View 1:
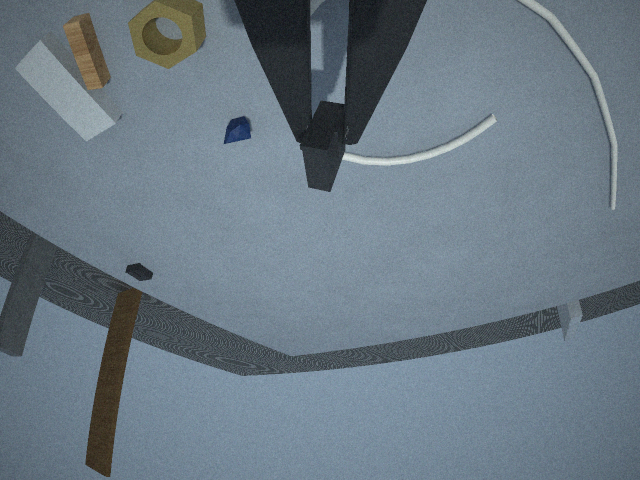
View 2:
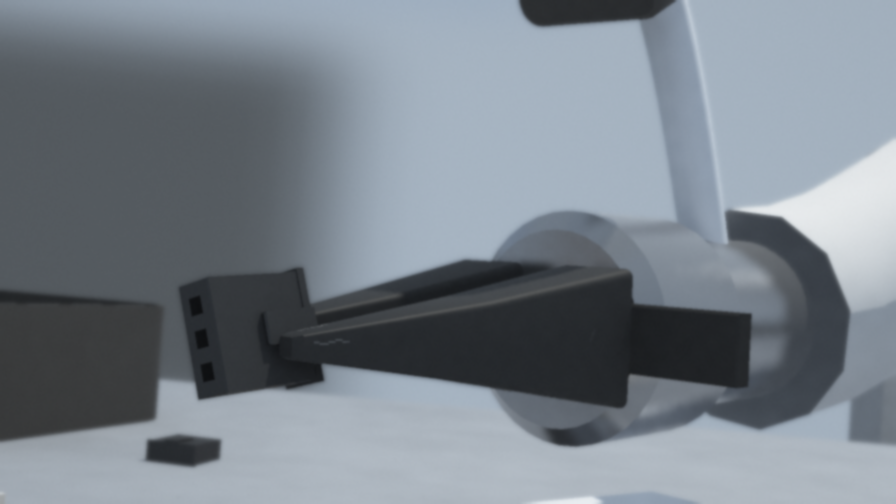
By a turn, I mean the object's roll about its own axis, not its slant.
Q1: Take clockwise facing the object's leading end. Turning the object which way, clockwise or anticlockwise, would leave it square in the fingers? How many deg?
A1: 16° clockwise
